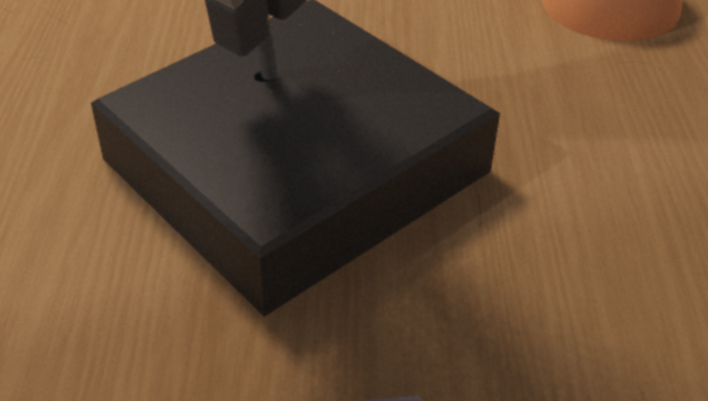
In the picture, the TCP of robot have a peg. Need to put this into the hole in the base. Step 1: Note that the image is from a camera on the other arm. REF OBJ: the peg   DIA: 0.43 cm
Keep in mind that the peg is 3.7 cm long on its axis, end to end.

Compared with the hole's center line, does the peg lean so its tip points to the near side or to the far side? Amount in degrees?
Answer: far side, 10°
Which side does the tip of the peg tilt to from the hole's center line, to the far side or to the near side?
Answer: far side
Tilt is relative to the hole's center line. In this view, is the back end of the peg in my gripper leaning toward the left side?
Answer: Yes
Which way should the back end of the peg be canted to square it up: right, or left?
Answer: It should be canted right.
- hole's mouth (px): x=263, y=76
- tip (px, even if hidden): x=269, y=74
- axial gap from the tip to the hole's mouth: 0.8 mm
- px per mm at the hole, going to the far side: 2.2
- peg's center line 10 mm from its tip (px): x=265, y=48
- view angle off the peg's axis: 44°
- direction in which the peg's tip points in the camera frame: [0.11, 0.60, 0.79]
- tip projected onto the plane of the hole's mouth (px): x=269, y=77
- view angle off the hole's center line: 54°
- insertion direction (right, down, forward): [0.04, 0.74, 0.67]
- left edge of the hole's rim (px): x=254, y=76
